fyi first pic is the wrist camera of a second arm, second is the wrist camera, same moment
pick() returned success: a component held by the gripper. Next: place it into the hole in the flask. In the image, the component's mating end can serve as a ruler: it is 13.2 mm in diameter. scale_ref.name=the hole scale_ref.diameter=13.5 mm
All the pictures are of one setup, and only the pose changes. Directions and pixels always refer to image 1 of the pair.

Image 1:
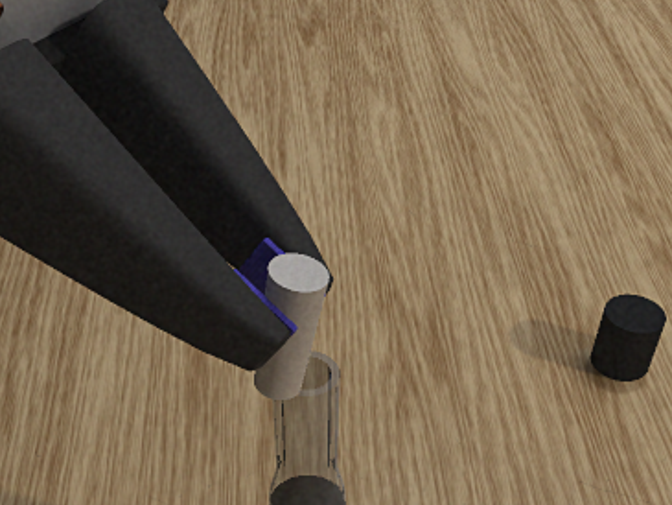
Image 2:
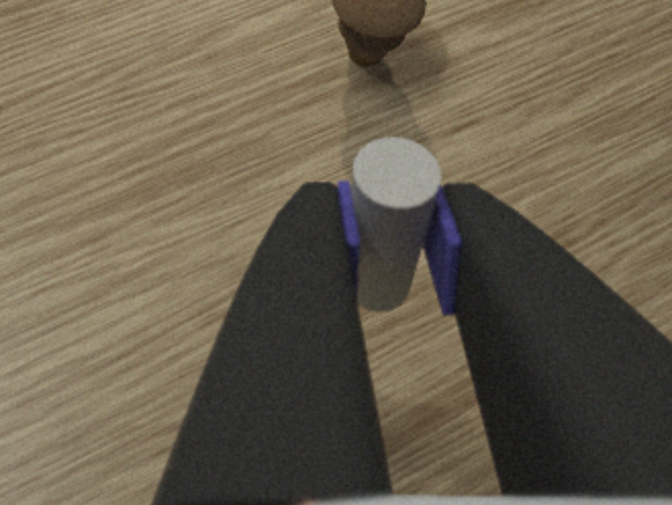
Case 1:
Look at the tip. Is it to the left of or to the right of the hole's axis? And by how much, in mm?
left, 7.4 mm
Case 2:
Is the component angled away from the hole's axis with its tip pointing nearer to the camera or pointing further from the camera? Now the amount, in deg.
further, 1 deg
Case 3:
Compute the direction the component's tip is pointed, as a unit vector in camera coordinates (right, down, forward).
[-0.22, 0.65, 0.73]

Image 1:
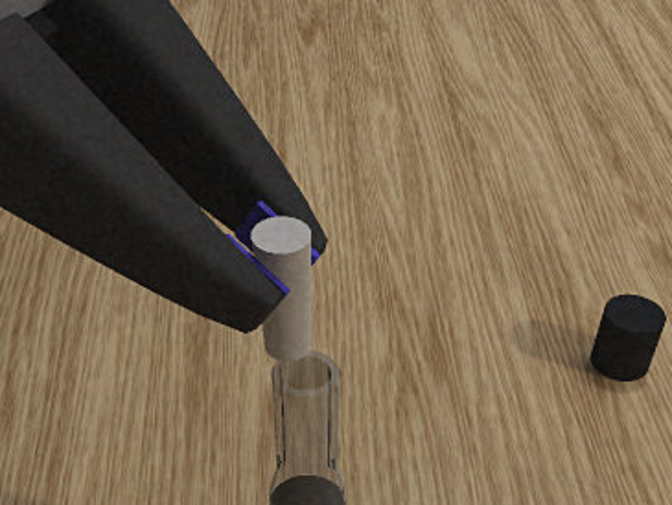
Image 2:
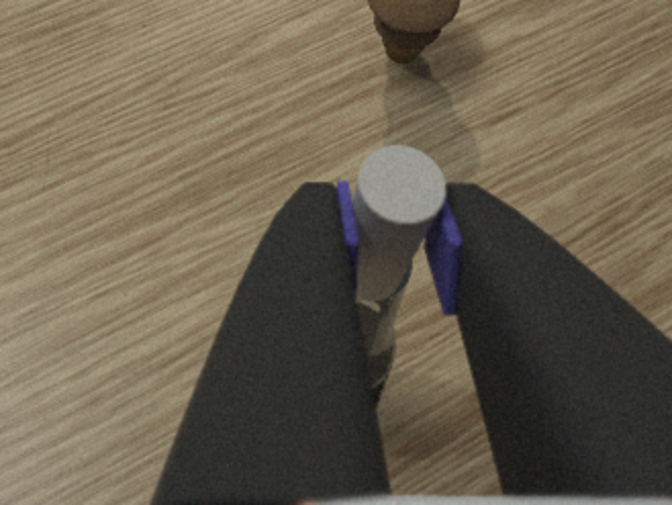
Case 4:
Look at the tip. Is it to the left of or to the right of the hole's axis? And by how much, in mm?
left, 4.5 mm
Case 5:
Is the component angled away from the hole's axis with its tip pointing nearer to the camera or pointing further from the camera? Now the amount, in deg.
further, 3 deg
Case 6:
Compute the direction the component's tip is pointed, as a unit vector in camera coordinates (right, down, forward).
[-0.04, 0.62, 0.78]

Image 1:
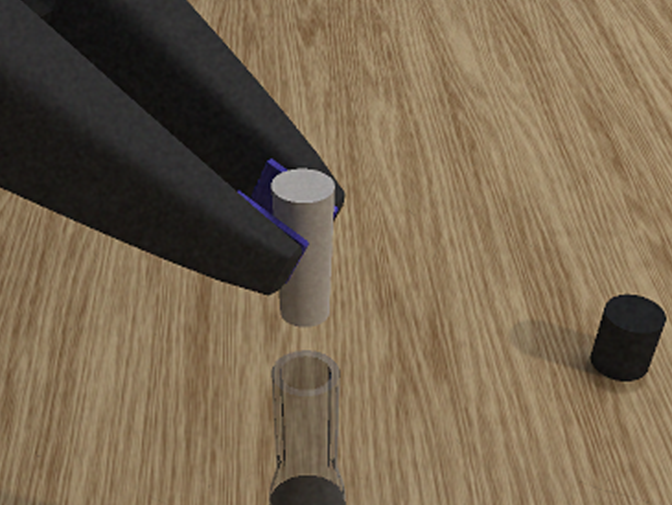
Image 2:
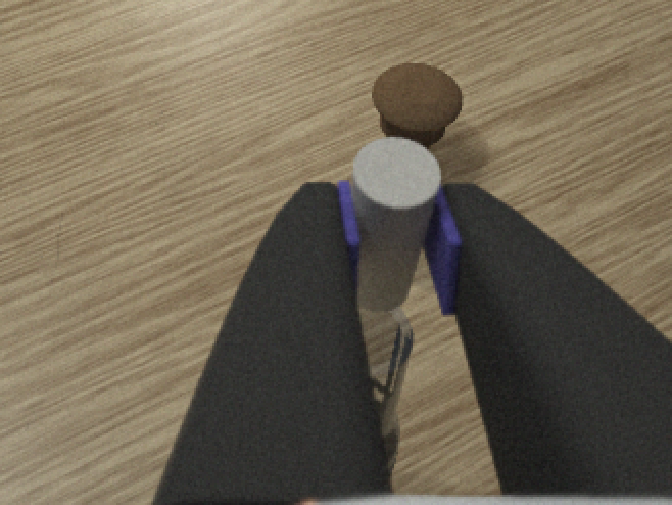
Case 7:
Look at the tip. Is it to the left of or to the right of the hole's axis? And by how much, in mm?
0.0 mm
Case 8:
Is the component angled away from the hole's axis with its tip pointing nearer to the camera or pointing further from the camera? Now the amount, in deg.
0 deg
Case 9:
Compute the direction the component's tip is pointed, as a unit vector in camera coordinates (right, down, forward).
[-0.05, 0.66, 0.75]

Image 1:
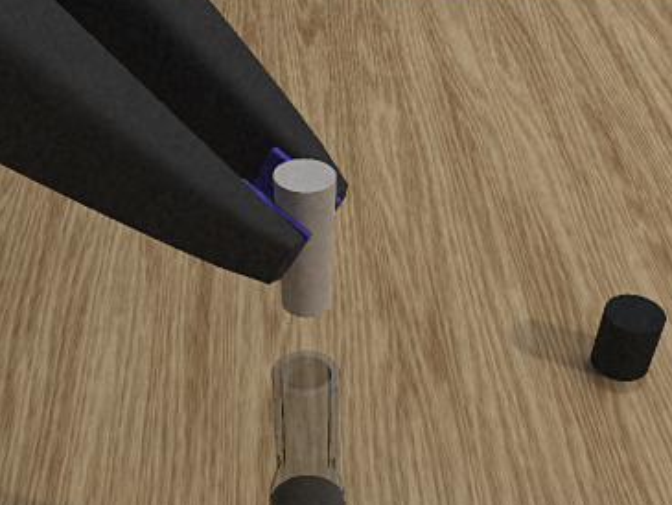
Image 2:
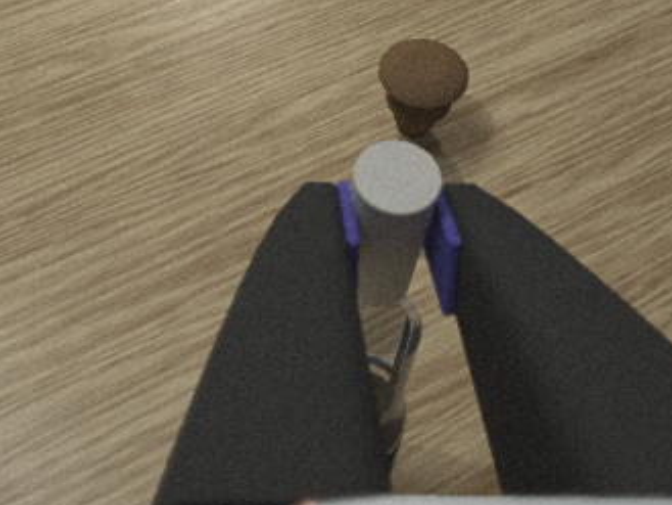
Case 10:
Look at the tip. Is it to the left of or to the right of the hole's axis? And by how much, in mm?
right, 0.4 mm
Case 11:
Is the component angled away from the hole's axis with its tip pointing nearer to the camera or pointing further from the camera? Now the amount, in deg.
0 deg
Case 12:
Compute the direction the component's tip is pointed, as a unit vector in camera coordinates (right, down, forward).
[-0.05, 0.66, 0.75]

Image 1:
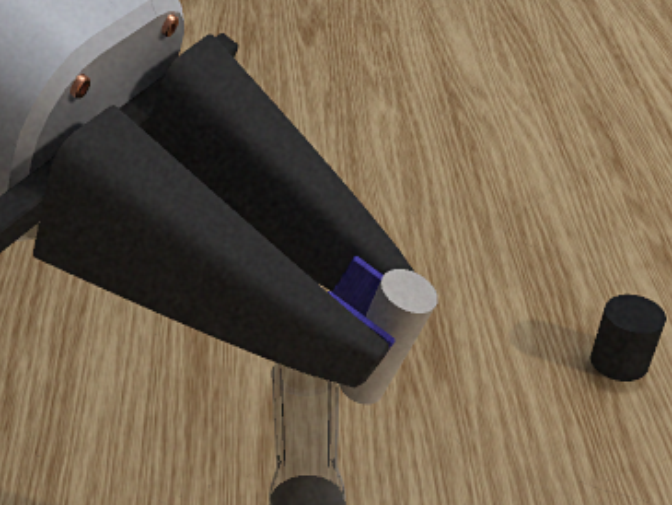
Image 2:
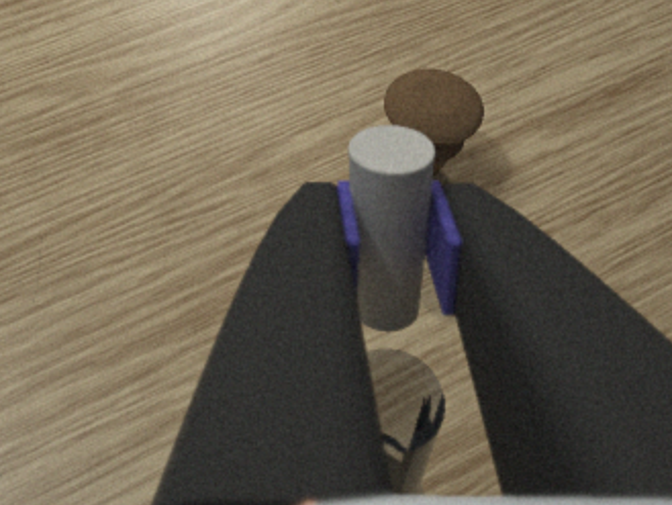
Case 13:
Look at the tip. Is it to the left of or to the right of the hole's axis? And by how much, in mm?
right, 14.6 mm
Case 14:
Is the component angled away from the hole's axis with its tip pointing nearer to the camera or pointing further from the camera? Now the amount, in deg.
further, 6 deg
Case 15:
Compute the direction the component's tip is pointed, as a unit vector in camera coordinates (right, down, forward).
[-0.34, 0.56, 0.76]
